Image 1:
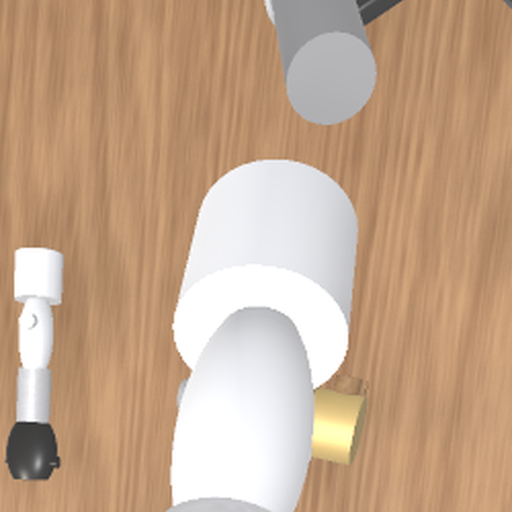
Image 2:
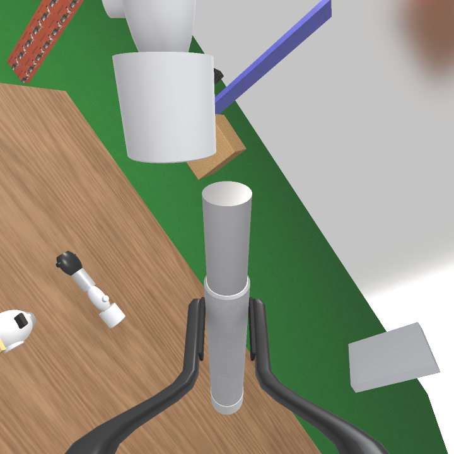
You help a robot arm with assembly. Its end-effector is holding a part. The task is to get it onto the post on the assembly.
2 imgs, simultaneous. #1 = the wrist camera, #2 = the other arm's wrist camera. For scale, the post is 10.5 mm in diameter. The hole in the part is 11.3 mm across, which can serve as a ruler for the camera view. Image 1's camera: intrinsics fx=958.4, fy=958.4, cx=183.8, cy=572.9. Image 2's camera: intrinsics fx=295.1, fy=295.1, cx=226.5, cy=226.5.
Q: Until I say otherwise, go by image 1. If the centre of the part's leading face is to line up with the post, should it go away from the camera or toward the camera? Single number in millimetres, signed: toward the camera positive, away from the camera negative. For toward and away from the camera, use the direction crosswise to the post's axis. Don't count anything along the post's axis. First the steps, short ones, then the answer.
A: Image 1: leading end at [277, 231], post at [331, 80]
Image 2: leading end at [172, 153], post at [226, 192]
Let g be the gap along the axis, d the offset away from image 1's camera, and s the offset to the right in image 1
s ≈ -9.6 mm
In image 1 it looks 14.5 mm out along the axis: 0.42 g + 0.91 d + 0.08 s = 14.5
In image 2 it looks 9.2 mm out along the axis: 0.87 g + 0.11 d - 0.48 s = 9.2
Solving: g = 3.4 mm, d = 15.2 mm
=> 15.2
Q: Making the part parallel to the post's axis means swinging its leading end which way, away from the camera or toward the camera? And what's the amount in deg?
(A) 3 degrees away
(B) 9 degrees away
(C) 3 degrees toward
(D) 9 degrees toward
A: A
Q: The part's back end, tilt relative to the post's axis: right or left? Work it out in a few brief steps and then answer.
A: Leading end at [277, 231]
30 mm back along its center line: [249, 400]
If it were straight, that would be at [297, 381]
The difference has a component of 51.6 px left
At about 9.17 px/mm, that's 51.6 / 9.17 = 5.6 mm
Its back end leans asin(5.6 / 30) = 11° that way, so its leading end points right
=> left
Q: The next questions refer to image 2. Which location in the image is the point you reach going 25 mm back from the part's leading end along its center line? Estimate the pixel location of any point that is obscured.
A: [161, 27]
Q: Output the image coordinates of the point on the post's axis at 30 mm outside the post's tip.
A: [226, 15]
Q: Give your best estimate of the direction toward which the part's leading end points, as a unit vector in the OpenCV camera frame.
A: [0.01, 0.91, 0.42]
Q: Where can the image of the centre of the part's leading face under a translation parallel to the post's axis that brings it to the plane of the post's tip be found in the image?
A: [174, 166]
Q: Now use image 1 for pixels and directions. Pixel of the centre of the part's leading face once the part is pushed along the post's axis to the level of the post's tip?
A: [275, 217]
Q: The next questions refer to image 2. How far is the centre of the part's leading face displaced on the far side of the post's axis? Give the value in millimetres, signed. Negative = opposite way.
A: 14.0
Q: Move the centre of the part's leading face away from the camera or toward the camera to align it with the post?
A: toward
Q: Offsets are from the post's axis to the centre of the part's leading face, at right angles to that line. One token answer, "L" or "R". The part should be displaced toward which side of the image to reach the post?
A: R
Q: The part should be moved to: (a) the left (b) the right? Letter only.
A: b
